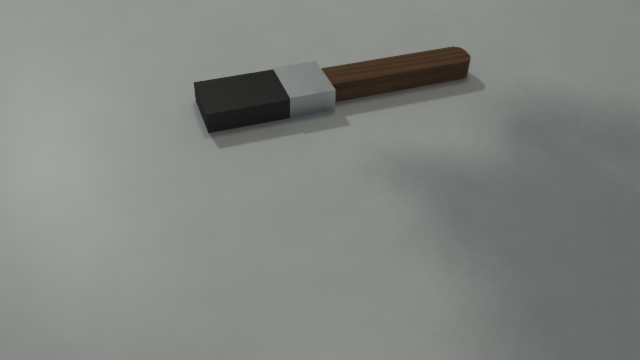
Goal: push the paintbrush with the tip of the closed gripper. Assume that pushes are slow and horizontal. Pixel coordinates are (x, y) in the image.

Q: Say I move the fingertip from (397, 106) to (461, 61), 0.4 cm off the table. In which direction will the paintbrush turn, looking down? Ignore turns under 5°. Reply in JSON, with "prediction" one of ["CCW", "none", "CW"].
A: {"prediction": "CCW"}
